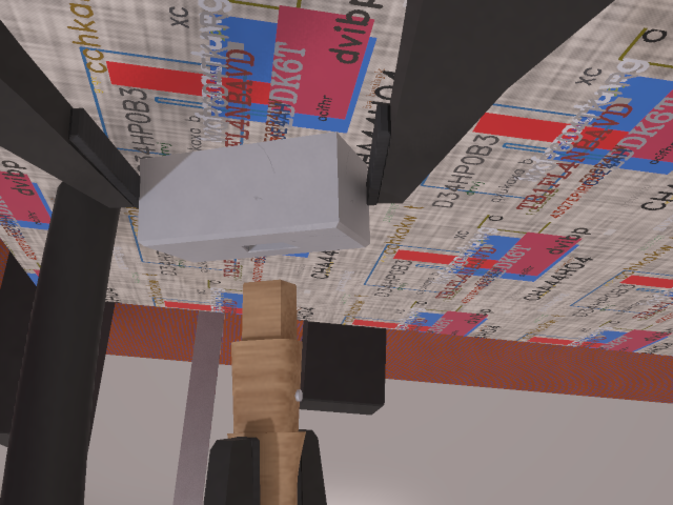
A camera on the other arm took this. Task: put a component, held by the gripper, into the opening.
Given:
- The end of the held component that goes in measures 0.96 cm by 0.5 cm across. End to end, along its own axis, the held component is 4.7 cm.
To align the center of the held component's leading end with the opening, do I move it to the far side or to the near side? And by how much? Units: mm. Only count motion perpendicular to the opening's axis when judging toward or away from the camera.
0 mm

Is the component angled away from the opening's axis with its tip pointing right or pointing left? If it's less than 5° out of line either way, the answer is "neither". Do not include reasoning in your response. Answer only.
neither

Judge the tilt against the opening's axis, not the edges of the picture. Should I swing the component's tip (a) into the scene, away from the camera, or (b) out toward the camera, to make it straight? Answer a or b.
b

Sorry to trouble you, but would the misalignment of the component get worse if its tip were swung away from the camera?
Yes

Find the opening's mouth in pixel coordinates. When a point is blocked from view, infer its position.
(268, 247)

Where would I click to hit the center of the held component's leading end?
(267, 283)

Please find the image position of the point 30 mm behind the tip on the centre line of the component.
(265, 455)

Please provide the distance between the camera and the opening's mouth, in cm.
13.0 cm

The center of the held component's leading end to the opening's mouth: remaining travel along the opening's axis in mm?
7 mm

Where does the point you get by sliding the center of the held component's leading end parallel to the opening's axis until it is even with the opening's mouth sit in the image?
(267, 247)

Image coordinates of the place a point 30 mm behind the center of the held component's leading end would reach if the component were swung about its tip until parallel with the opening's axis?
(268, 454)
